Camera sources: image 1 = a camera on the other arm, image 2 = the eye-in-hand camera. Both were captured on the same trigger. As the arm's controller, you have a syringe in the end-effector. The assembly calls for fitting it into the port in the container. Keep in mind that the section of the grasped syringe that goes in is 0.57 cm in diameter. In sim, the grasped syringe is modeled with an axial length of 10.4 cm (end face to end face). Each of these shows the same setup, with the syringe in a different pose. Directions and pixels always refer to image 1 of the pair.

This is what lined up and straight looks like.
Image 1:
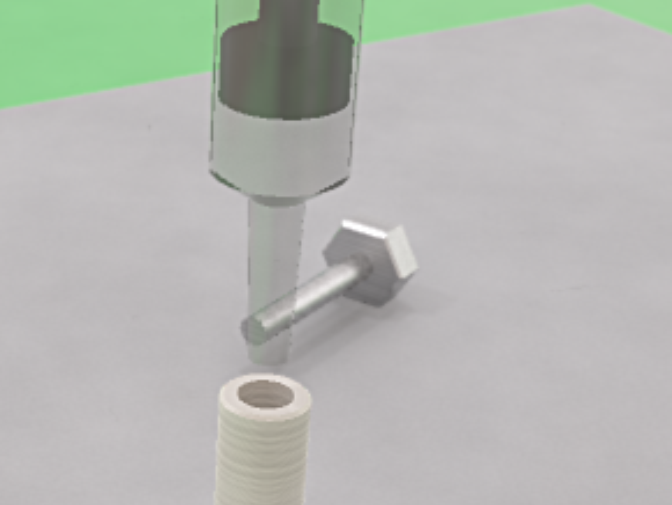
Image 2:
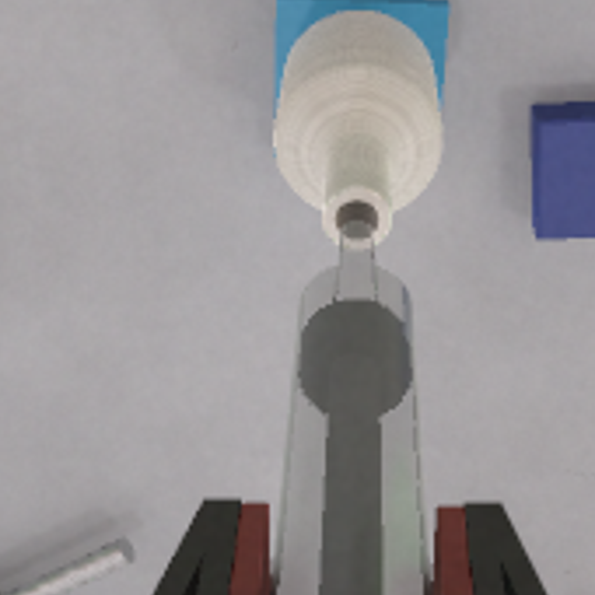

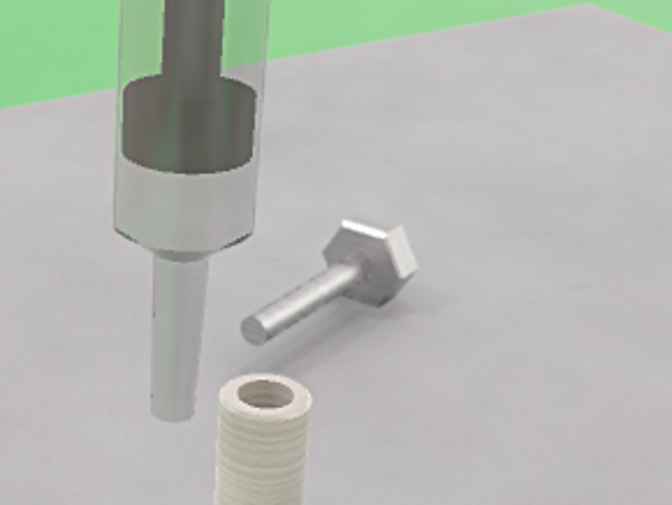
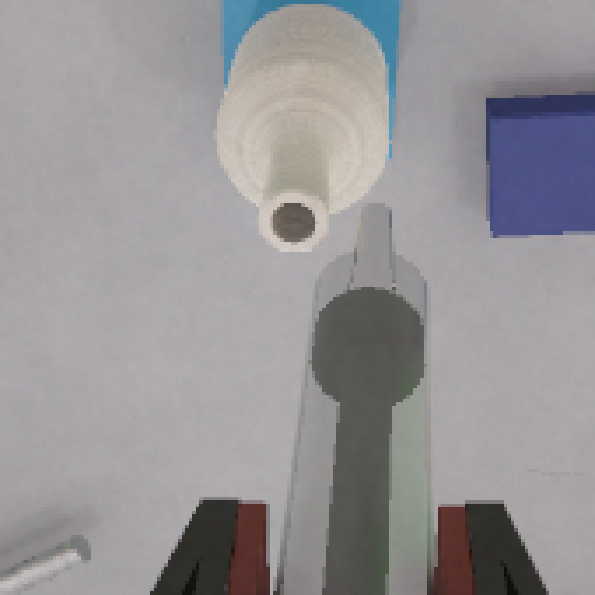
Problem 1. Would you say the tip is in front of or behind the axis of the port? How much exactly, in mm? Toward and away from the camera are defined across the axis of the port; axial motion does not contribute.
in front, 6 mm
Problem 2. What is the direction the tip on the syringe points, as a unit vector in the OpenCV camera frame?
[0.00, 0.90, 0.43]
